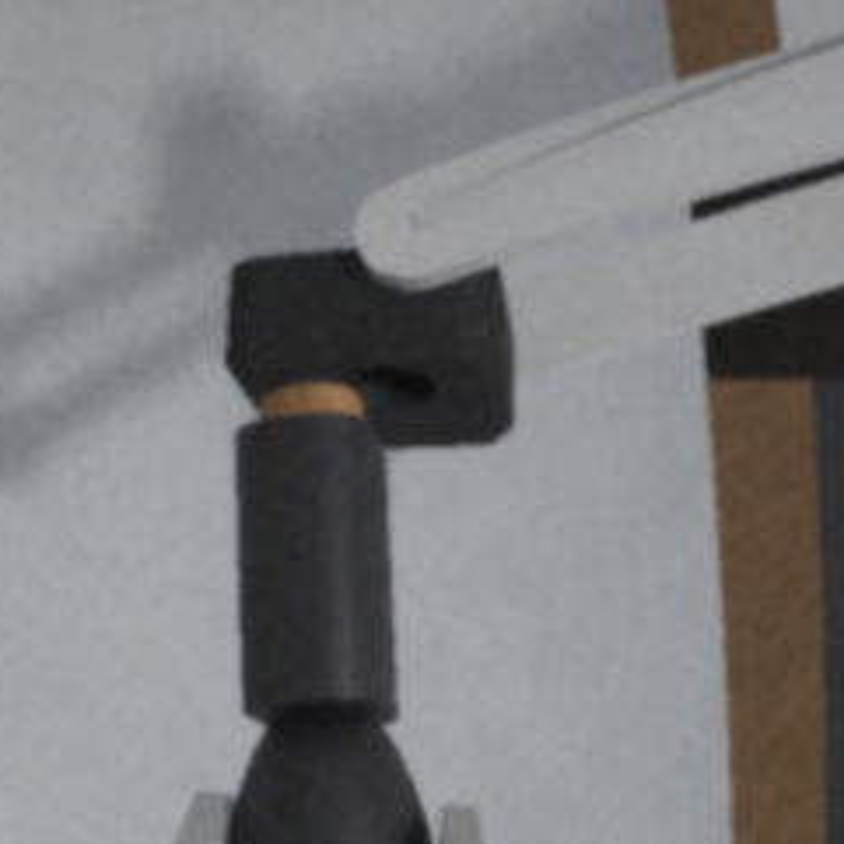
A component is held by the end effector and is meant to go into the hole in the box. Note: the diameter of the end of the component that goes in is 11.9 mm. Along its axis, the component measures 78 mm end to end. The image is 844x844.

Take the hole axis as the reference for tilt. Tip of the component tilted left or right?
Left
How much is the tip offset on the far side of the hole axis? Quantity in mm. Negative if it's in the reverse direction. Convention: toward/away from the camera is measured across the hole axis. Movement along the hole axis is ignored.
-18
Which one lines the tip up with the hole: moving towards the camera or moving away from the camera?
Away
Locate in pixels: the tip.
(311, 401)
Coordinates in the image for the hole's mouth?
(386, 387)
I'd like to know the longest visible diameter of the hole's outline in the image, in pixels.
102 px
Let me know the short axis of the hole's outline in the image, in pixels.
39 px
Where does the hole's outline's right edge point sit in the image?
(437, 389)
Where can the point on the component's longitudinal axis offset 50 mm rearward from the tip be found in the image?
(328, 825)
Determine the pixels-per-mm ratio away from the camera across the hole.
2.9
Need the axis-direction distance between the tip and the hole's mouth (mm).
10 mm
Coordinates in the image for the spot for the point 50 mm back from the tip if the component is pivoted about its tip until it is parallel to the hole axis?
(299, 825)
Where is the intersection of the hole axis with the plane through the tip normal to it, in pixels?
(384, 454)
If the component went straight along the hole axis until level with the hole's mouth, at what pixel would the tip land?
(314, 329)
